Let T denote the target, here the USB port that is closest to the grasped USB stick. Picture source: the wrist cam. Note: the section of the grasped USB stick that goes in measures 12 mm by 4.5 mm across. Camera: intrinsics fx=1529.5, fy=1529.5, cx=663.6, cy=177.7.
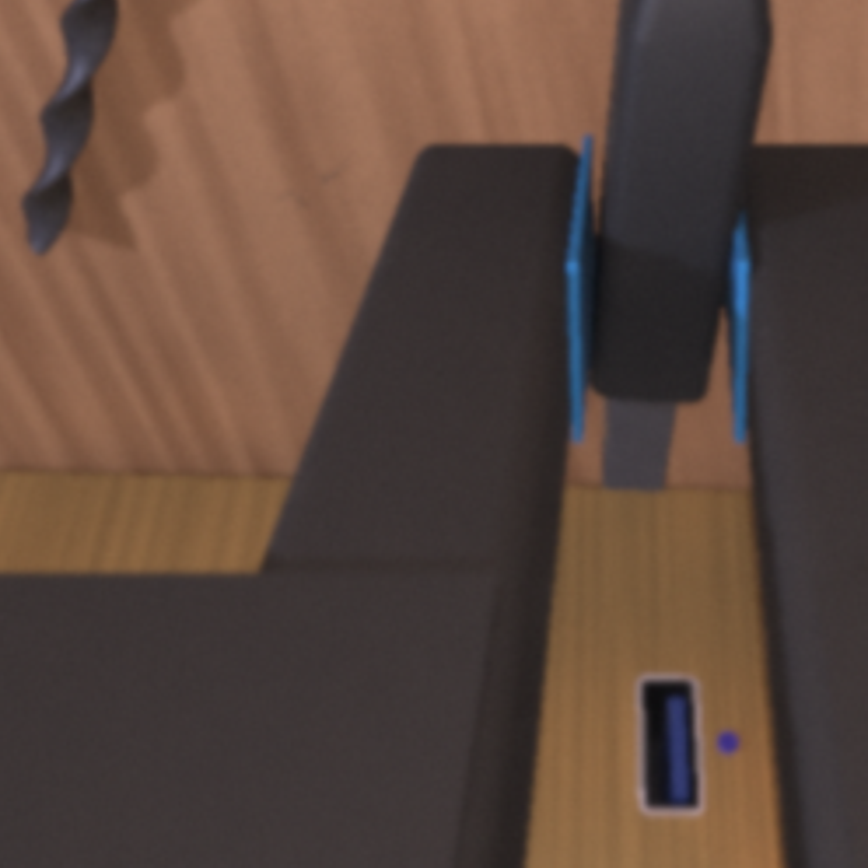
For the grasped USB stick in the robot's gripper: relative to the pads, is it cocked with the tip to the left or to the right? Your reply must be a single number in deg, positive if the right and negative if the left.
-6

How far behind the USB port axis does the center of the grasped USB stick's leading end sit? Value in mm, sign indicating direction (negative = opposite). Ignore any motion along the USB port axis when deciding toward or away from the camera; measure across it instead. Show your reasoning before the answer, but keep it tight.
Tip at [633, 425], USB port at [669, 743]
Gap along the axis ≈ 42.4 mm
Pushed straight in, it lands at [598, 707]
Its miss has a component of 23.1 px away from the viewer
Scale that way ≈ 10.19 px/mm
Offset = 23.1 / 10.19 = 2.3 mm
Answer: 2.3

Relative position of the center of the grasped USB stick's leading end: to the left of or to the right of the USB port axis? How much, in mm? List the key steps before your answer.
Tip at [633, 425], USB port at [669, 743]
Gap along the axis ≈ 42.4 mm
Pushed straight in, it lands at [598, 707]
Its miss has a component of 75.8 px to the left
Scale that way ≈ 10.84 px/mm
Offset = 75.8 / 10.84 = 7.0 mm
Answer: 7.0 mm left

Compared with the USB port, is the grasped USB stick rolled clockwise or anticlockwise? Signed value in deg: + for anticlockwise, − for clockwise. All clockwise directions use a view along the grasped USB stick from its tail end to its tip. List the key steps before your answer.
Across its tip, its midline runs from [603, 423] to [663, 427]
Matched to the USB port, that would run from [603, 424] to [663, 426]
So it's rolled about 2° clockwise
Answer: -2
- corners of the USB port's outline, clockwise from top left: [640, 679], [694, 680], [700, 811], [643, 810]
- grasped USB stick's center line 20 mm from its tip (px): [659, 235]
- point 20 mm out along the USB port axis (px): [692, 627]
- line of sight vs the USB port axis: 27 degrees
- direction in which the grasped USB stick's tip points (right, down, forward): [-0.10, 0.73, 0.68]
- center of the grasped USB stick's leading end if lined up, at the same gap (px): [723, 465]
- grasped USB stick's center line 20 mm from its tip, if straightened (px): [656, 235]
